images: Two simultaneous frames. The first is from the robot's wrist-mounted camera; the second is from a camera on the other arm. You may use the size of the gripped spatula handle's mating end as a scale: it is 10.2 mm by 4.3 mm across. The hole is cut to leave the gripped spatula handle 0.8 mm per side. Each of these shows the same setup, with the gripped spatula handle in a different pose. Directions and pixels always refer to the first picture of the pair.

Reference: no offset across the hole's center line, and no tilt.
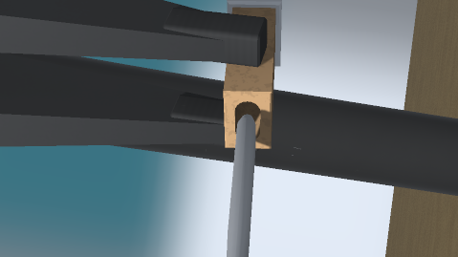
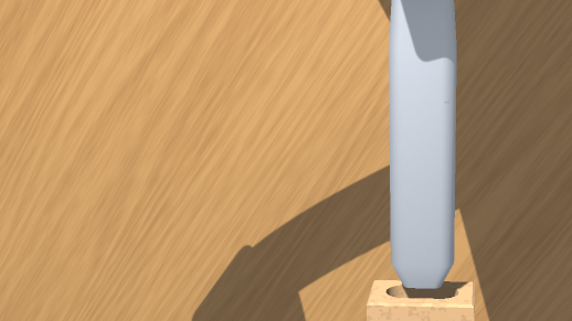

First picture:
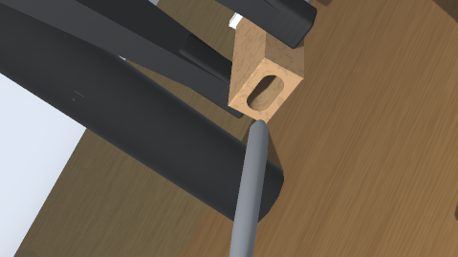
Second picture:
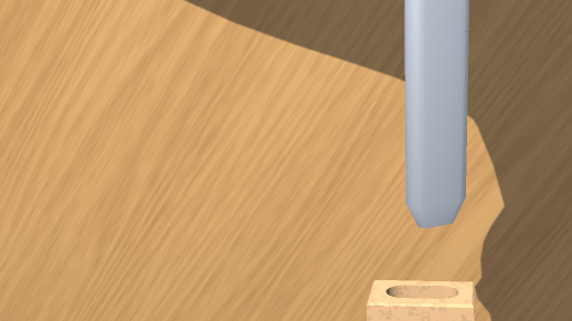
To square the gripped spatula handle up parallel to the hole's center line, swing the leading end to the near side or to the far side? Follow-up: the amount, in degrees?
near side, 2°

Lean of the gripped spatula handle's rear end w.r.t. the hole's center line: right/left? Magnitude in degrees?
left, 3°

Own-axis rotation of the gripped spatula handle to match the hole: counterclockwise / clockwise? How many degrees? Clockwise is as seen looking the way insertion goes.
clockwise, 32°

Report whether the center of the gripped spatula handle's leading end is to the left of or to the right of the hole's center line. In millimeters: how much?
left, 0.6 mm

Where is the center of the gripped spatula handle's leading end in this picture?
[260, 130]

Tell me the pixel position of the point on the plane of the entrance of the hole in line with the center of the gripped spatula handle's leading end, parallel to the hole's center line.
[262, 100]

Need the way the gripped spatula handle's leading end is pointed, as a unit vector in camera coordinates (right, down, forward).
[0.12, -0.69, 0.72]

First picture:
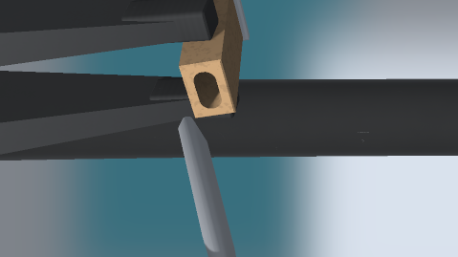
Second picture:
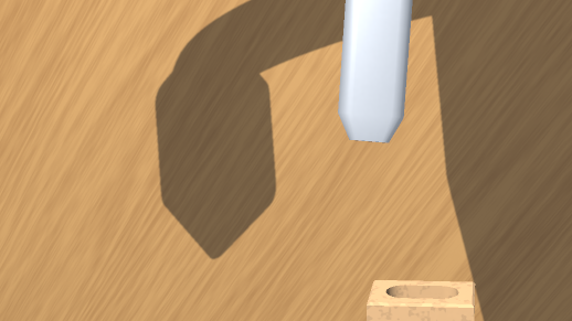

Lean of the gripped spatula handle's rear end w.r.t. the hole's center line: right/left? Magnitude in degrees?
right, 14°

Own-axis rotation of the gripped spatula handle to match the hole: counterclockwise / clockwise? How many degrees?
clockwise, 11°

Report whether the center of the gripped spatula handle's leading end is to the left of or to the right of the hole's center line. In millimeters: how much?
left, 3.0 mm

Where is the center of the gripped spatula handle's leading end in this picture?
[190, 125]

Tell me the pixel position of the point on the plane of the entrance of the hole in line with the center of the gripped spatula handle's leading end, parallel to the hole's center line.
[199, 64]

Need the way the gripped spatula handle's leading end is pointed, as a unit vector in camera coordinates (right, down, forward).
[-0.18, -0.70, 0.69]

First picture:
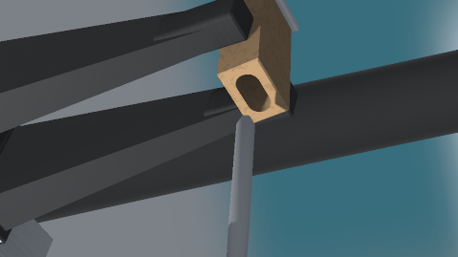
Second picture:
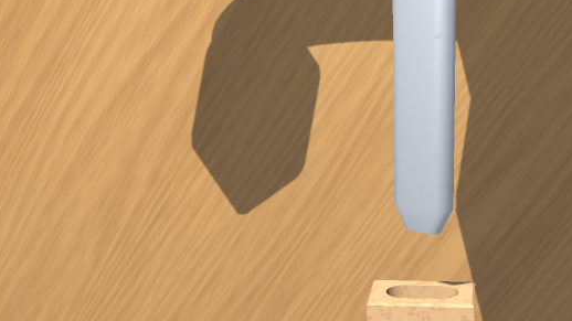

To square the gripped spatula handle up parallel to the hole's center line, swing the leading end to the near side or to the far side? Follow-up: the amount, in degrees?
0°

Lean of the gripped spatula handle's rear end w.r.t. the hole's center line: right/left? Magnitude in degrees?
0°

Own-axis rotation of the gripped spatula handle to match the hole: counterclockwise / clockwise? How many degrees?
counterclockwise, 31°

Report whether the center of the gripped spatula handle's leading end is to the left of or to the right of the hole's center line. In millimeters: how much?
left, 1.3 mm

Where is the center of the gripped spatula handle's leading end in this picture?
[245, 125]

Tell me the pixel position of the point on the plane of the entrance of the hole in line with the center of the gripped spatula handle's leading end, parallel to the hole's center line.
[247, 96]

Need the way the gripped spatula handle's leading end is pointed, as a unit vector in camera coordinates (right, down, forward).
[0.05, -0.71, 0.70]

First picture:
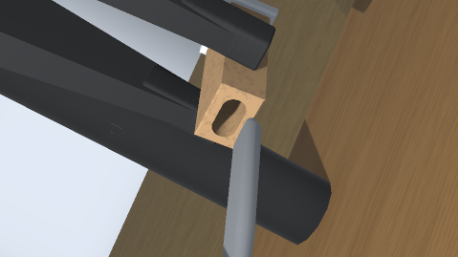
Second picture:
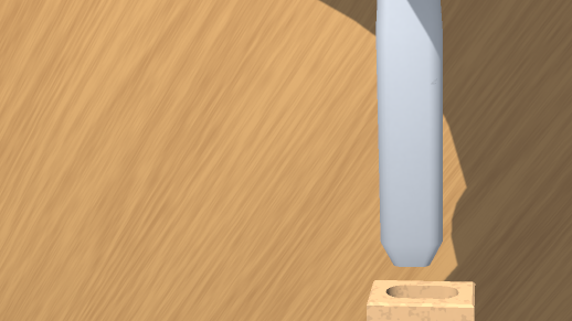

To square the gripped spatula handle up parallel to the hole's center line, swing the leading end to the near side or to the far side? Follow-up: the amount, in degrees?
near side, 1°

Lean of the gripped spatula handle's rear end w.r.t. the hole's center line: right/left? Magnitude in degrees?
0°

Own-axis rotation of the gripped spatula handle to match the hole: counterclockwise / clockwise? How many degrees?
clockwise, 1°

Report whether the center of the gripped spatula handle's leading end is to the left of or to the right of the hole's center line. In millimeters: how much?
right, 4.8 mm

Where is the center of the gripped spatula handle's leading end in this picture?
[248, 127]

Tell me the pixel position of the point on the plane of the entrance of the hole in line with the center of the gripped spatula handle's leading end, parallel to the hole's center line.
[249, 119]

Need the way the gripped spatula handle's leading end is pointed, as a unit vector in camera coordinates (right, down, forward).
[0.06, -0.70, 0.71]

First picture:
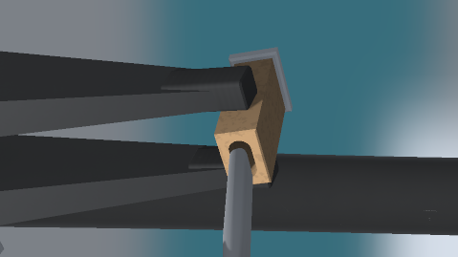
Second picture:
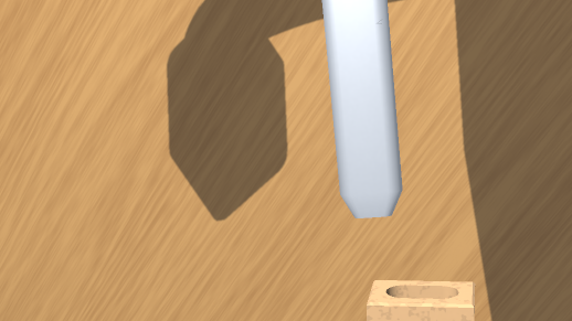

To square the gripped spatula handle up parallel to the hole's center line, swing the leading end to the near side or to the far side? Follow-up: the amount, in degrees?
near side, 8°

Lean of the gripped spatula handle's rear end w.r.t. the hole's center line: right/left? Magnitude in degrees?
right, 5°

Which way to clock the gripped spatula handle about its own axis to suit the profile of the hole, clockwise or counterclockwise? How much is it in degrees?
counterclockwise, 1°

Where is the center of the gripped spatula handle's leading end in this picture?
[241, 158]

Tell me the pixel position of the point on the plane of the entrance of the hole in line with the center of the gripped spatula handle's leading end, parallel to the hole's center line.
[248, 131]

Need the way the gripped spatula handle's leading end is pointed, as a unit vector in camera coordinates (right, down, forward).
[0.04, -0.56, 0.83]
